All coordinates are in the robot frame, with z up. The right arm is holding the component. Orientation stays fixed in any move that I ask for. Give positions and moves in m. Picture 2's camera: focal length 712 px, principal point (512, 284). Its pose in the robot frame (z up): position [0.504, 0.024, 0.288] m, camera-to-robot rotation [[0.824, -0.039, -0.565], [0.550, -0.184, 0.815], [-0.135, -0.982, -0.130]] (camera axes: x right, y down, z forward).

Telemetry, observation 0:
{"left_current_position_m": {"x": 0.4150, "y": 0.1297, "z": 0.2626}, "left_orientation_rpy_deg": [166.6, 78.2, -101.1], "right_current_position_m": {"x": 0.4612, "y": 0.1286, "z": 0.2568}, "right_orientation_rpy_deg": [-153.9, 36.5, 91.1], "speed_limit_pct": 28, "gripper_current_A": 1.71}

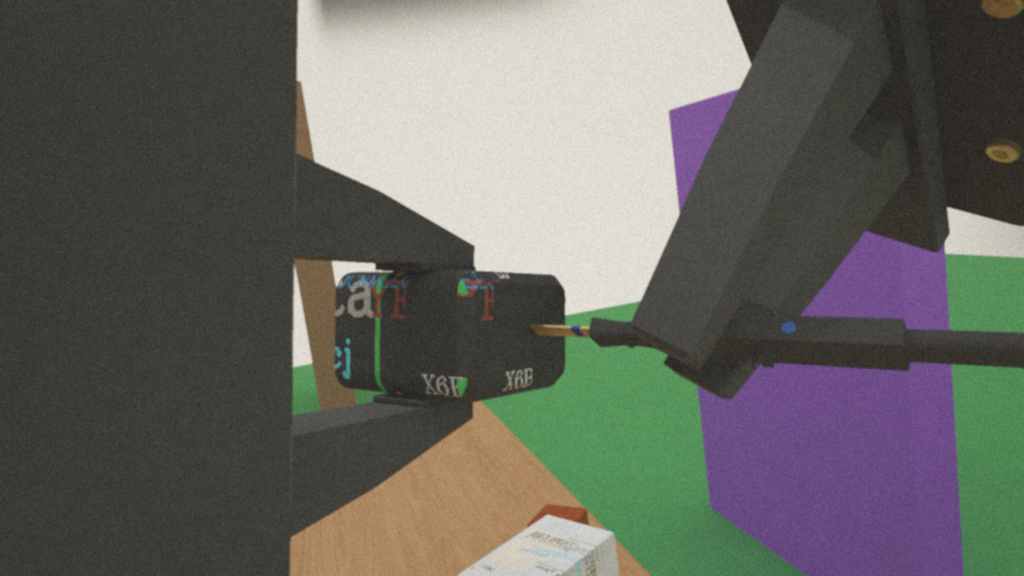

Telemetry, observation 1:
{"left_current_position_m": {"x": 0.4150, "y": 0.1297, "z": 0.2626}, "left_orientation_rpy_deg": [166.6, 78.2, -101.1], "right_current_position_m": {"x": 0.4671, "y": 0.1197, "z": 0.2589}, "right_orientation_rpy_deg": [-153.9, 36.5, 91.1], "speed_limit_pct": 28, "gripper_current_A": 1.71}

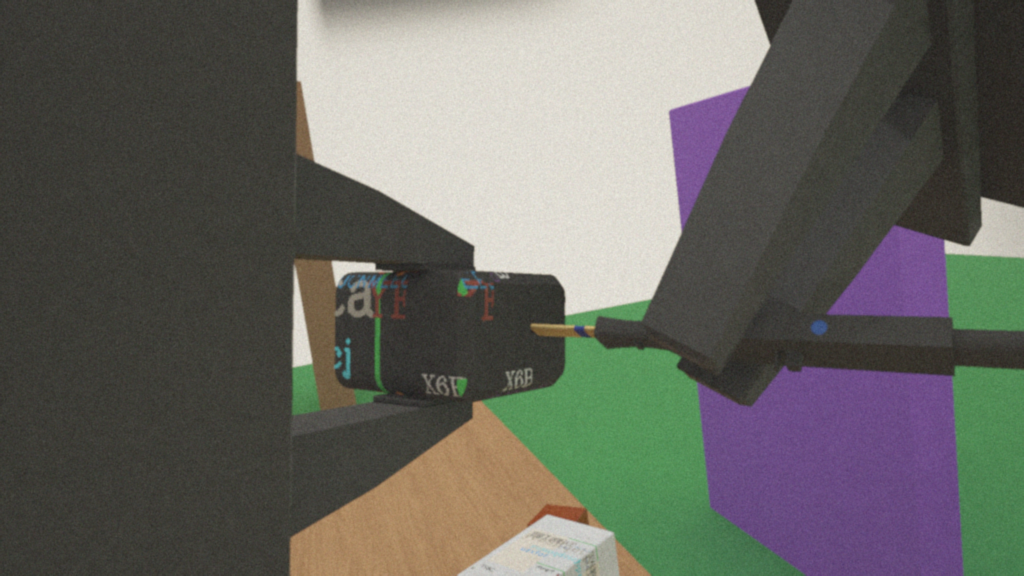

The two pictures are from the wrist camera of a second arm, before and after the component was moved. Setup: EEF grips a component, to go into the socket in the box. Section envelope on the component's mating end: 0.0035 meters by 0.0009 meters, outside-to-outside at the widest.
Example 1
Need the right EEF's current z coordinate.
0.2589
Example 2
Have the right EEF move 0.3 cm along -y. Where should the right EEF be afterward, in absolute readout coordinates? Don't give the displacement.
{"x": 0.4671, "y": 0.1167, "z": 0.2589}
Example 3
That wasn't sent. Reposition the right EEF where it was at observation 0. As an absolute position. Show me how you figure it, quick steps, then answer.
Now at {"x": 0.4671, "y": 0.1197, "z": 0.2589}
Move by {"x": -0.0059, "y": 0.0089, "z": -0.0021}
x: 0.4671 - 0.0059 = 0.4612
y: 0.1197 + 0.0089 = 0.1286
z: 0.2589 - 0.0021 = 0.2568
Final answer: {"x": 0.4612, "y": 0.1286, "z": 0.2568}
